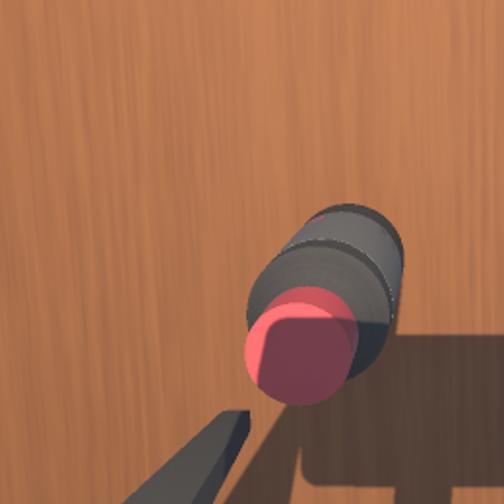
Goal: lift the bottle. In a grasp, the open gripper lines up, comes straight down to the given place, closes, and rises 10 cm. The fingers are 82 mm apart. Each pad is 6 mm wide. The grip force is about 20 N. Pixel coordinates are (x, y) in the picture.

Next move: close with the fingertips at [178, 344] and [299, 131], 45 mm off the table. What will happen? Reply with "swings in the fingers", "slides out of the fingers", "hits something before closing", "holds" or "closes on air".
closes on air
